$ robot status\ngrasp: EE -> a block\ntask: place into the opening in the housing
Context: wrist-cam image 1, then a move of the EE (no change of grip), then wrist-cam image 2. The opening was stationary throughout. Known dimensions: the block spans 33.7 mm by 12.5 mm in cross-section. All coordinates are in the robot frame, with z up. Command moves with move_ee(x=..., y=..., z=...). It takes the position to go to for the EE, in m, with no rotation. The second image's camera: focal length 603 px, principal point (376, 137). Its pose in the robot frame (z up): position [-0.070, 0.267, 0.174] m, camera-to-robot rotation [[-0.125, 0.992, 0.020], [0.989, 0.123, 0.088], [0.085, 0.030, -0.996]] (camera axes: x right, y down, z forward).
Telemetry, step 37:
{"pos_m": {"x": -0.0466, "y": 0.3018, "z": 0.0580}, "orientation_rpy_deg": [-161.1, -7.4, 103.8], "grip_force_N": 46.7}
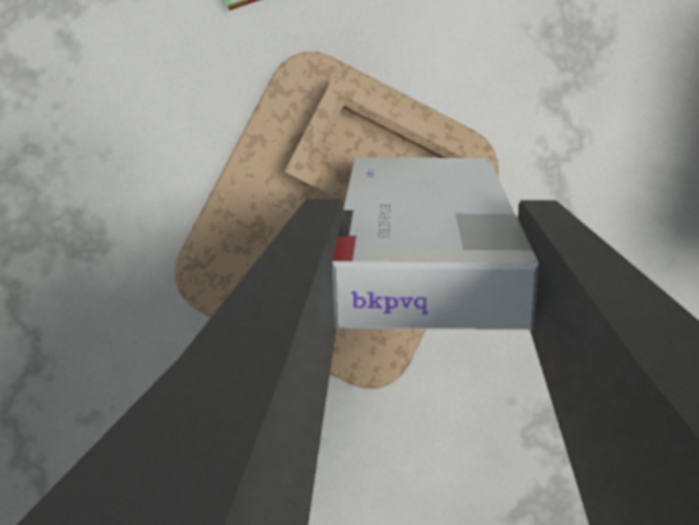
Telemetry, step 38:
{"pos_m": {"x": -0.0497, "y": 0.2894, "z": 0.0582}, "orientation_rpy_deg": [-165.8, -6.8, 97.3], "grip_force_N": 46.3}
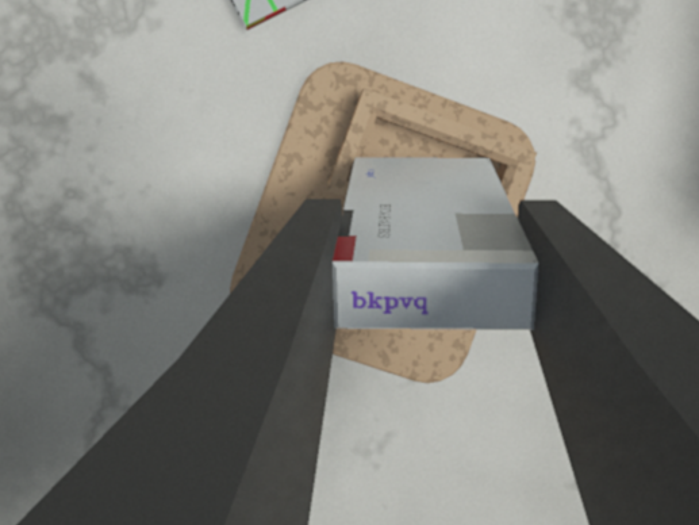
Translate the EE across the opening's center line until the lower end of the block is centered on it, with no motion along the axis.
move_ee(x=-0.0521, y=0.2932, z=0.0582)
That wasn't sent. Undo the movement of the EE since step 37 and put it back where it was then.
move_ee(x=-0.0466, y=0.3018, z=0.0580)
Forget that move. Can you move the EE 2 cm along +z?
move_ee(x=-0.0497, y=0.2894, z=0.0782)
